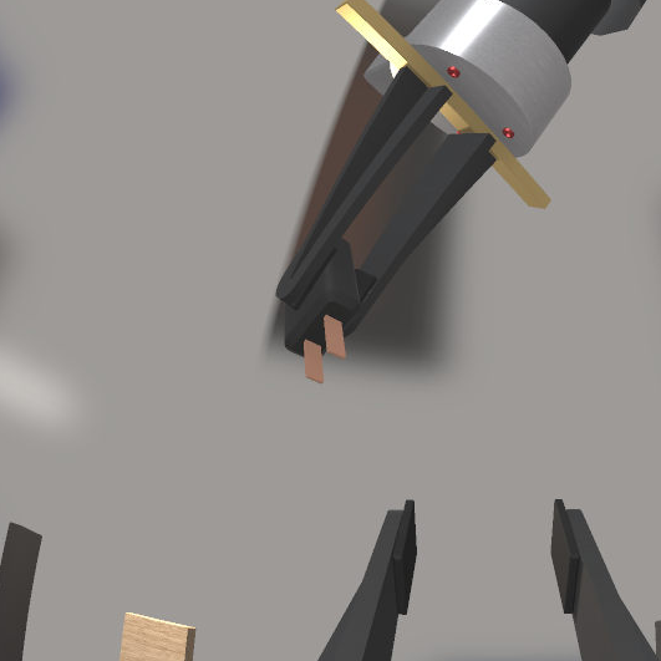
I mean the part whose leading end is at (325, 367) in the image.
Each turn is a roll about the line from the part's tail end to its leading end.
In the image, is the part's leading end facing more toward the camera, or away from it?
toward

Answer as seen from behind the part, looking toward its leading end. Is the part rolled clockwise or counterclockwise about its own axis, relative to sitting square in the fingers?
clockwise

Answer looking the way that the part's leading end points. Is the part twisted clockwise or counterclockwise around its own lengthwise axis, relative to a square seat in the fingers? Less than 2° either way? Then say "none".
clockwise
